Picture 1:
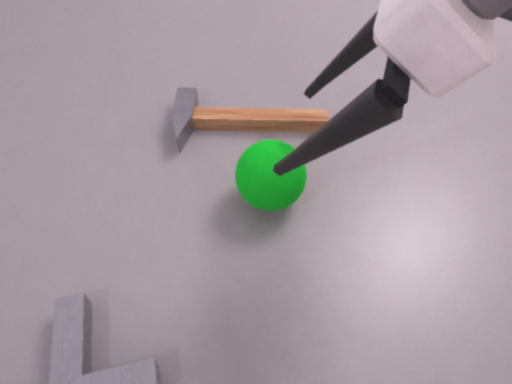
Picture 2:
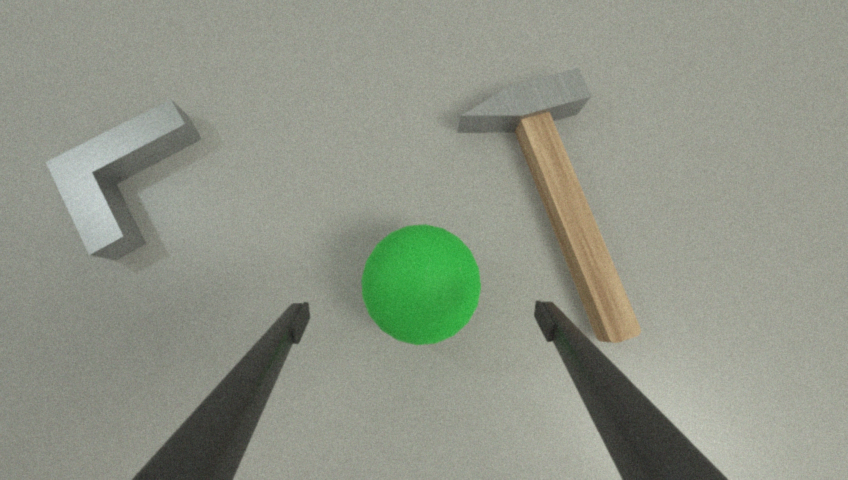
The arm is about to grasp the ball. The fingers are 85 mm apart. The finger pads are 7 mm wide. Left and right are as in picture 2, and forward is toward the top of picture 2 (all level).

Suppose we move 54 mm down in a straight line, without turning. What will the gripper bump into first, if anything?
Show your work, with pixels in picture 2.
Path of the gripper's tip: (422, 308) to (420, 313)
Height above the table: 90 mm to 37 mm
Nothing is in the way.
Answer: Nothing
